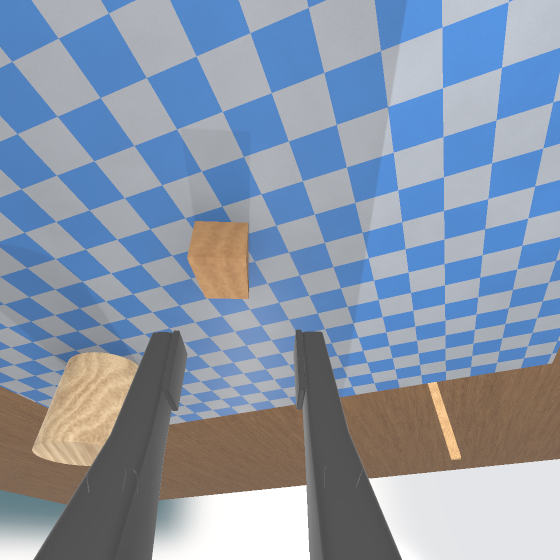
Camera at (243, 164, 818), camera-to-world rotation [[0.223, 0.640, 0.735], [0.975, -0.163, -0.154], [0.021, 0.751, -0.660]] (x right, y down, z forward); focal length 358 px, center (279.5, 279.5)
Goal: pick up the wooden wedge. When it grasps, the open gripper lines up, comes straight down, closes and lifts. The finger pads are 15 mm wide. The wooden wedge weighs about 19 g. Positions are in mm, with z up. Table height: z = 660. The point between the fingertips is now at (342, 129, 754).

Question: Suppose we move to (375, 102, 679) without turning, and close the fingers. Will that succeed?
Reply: Yes.

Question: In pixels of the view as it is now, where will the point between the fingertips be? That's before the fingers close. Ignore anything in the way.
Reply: (219, 262)

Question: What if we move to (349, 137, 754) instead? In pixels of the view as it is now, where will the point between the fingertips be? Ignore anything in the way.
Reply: (267, 349)

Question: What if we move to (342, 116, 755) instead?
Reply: (204, 349)

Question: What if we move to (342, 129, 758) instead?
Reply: (238, 352)

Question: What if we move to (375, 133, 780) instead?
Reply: (274, 452)

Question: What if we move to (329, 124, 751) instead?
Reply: (212, 314)

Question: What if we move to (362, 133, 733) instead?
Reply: (266, 322)

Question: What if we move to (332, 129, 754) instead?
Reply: (229, 325)

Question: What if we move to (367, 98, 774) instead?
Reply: (176, 438)
